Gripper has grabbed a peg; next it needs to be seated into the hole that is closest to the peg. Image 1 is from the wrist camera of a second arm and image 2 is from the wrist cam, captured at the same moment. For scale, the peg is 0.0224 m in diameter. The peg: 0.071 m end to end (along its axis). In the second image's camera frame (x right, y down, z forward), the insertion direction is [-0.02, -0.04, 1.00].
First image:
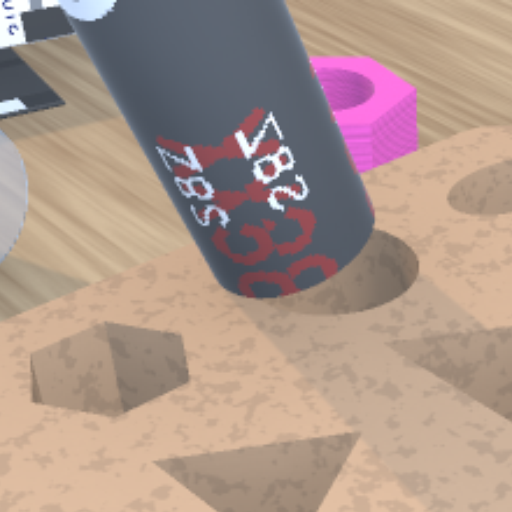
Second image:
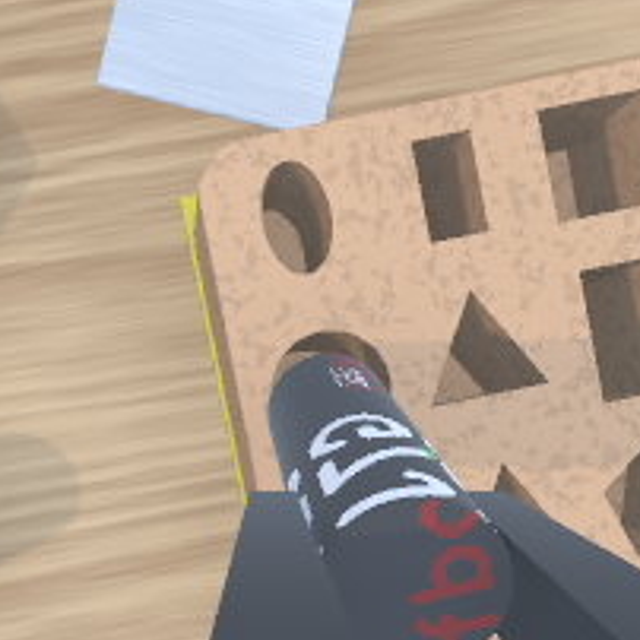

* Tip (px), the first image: [292, 238]
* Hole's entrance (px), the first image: [330, 267]
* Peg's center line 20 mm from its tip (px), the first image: [227, 107]
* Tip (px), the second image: [326, 412]
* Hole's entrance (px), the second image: [331, 391]
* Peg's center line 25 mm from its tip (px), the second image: [348, 456]
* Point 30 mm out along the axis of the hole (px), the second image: [364, 379]
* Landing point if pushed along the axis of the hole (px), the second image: [322, 413]
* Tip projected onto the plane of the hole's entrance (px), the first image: [296, 270]
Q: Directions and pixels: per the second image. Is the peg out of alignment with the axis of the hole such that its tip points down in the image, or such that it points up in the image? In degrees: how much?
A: 19° up
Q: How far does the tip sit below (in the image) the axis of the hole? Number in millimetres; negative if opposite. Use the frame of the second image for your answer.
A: 4.2
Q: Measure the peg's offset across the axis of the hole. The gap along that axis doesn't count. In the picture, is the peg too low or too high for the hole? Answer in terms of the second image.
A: It's too low in the picture.
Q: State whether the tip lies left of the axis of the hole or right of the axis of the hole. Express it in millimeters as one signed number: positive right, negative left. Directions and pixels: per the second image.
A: -1.7
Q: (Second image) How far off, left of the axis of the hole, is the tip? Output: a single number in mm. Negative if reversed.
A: 1.7
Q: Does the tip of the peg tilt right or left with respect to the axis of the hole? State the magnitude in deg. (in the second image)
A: 1° right
